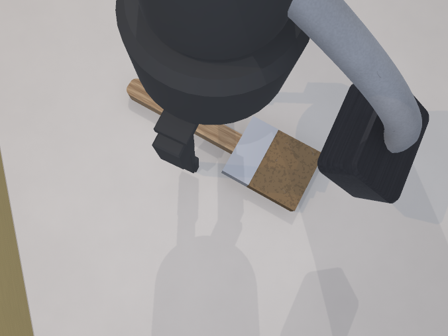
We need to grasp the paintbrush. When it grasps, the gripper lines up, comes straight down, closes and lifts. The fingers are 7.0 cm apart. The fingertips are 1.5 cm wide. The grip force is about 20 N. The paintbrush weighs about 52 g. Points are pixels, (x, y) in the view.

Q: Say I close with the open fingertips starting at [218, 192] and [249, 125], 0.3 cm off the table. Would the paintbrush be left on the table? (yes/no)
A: yes
